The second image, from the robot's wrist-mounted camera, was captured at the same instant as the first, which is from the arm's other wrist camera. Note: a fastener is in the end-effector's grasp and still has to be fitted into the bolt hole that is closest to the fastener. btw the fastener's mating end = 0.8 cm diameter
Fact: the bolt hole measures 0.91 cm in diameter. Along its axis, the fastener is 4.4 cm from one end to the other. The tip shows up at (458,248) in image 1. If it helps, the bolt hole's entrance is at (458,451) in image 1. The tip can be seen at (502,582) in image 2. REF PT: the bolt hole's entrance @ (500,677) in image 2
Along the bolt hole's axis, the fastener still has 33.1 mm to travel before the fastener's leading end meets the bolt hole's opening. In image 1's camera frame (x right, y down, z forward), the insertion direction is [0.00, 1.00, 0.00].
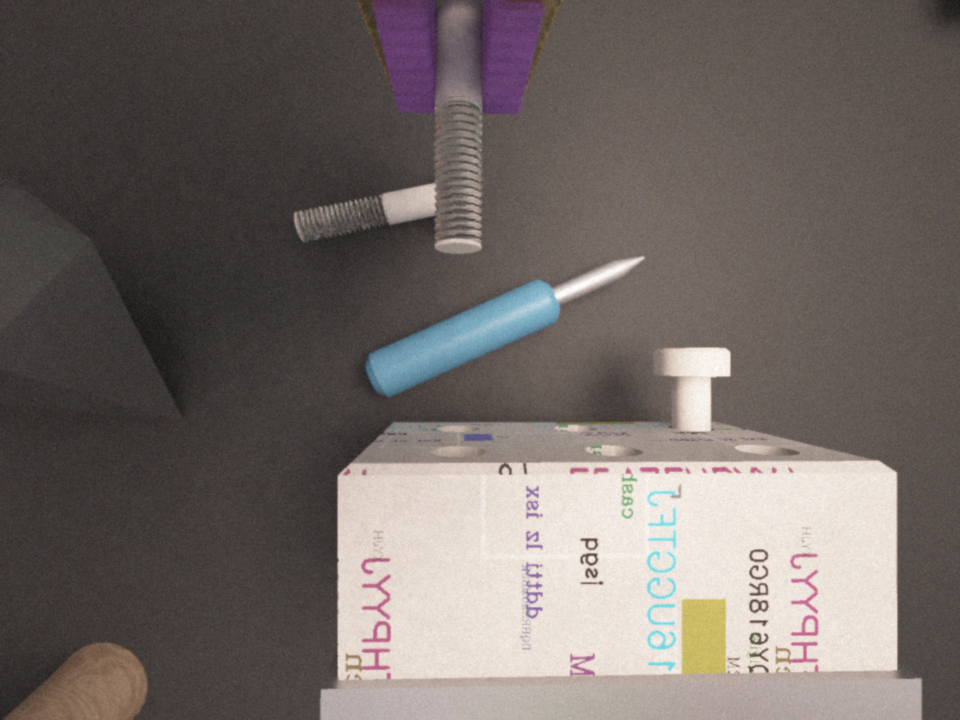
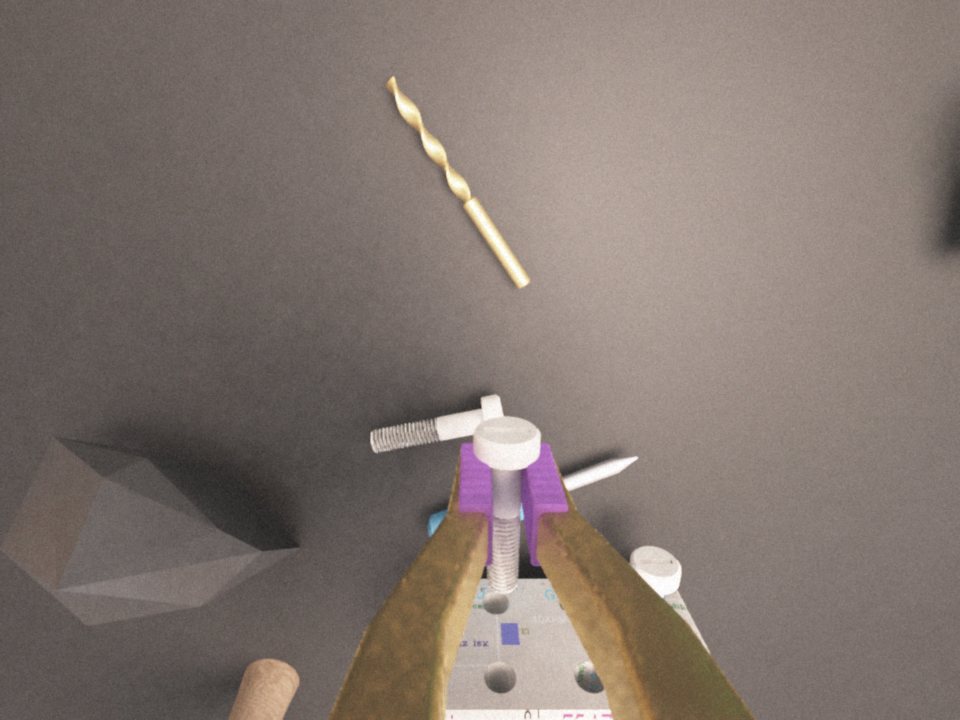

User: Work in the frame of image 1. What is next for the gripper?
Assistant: Move the fastener 1.0 mm towards the camera. Then push it straight in.
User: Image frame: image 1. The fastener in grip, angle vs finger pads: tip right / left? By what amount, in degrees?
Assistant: 0.1° left
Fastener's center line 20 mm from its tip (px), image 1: (458,127)
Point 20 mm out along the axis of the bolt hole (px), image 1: (458,327)
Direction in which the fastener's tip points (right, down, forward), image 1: [0.00, 1.00, -0.01]
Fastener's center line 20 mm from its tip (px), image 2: (504,517)
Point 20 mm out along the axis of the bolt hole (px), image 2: (501,623)
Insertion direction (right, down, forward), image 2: [0.00, 0.94, 0.33]
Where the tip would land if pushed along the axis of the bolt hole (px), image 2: (499,673)
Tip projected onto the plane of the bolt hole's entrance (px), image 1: (458,450)
